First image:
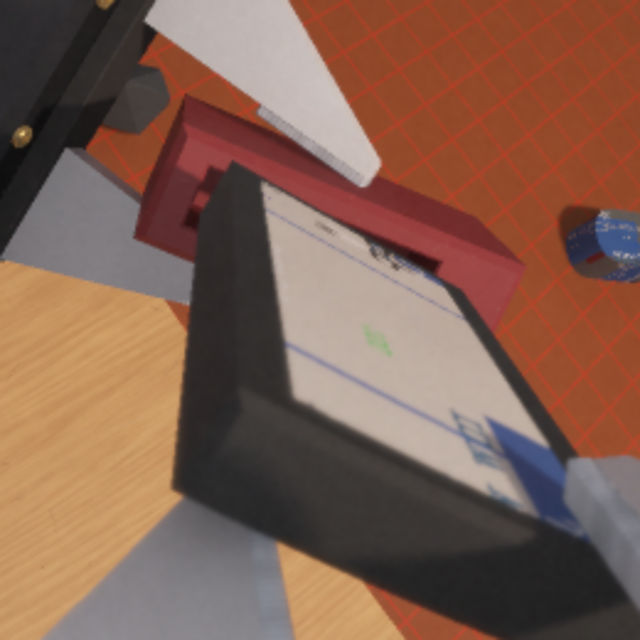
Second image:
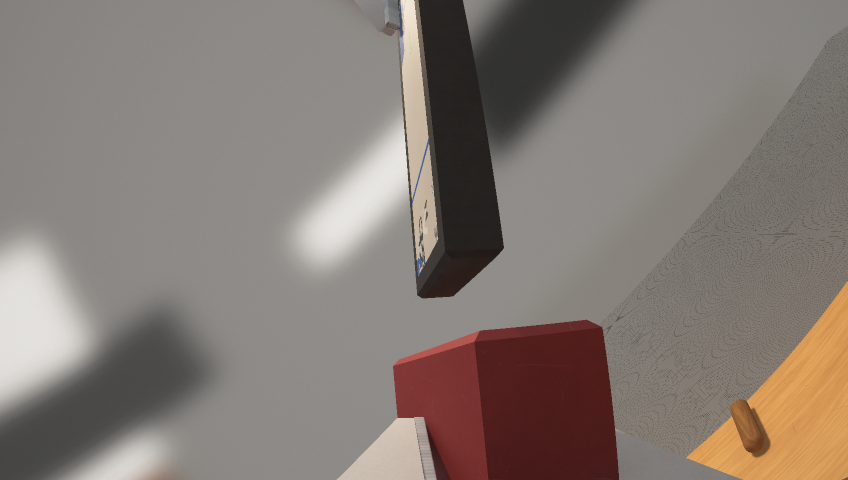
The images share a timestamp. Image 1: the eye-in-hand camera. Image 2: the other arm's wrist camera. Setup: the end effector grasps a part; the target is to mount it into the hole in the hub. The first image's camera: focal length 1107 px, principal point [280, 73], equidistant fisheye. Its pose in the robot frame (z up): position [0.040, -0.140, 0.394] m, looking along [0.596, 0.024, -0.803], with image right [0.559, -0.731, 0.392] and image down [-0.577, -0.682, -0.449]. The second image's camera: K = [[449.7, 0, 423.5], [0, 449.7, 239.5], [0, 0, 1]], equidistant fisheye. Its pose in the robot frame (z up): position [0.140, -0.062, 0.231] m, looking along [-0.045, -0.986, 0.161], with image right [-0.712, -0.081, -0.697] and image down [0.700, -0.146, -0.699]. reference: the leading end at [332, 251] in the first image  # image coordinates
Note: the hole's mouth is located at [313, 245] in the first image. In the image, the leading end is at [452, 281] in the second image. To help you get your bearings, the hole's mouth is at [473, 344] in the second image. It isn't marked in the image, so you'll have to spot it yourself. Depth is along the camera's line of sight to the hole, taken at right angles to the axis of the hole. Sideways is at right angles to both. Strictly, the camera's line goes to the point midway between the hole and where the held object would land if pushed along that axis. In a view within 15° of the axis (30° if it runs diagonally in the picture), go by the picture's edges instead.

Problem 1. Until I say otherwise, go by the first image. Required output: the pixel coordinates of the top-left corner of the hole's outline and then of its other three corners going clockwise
[209, 167], [439, 262], [413, 317], [183, 225]
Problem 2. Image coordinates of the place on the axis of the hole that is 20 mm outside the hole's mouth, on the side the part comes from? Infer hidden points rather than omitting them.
[326, 277]
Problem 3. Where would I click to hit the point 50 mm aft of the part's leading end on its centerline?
[369, 354]
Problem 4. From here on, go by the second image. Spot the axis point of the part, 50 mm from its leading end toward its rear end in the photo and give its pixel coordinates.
[432, 92]
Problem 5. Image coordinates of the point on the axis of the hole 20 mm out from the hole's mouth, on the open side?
[463, 256]
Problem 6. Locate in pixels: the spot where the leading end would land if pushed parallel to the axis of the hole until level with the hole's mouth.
[459, 345]
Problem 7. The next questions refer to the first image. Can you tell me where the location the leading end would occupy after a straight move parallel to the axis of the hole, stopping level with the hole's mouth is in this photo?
[323, 230]
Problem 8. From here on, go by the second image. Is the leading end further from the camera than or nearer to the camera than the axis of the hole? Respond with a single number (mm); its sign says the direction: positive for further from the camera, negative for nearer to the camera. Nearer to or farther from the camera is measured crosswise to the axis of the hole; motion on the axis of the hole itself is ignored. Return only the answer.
-1
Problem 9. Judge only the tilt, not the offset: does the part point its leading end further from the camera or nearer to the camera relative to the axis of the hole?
Further
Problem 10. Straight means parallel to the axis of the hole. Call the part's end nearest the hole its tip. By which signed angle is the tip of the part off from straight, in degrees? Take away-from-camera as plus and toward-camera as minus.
+2°
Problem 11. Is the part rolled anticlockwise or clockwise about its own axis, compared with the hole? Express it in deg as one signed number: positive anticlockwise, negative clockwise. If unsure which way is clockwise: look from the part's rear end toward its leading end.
-7
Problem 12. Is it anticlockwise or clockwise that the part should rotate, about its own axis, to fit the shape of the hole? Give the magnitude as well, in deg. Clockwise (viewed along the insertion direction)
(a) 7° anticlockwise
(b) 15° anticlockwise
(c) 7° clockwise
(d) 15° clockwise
a
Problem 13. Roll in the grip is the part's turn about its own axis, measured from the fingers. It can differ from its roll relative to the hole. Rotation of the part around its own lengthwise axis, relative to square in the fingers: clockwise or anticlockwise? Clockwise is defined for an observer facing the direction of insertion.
Clockwise
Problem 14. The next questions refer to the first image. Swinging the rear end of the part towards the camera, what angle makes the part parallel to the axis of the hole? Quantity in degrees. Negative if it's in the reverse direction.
-1
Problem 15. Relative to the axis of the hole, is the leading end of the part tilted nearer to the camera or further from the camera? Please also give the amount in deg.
Further, 1°
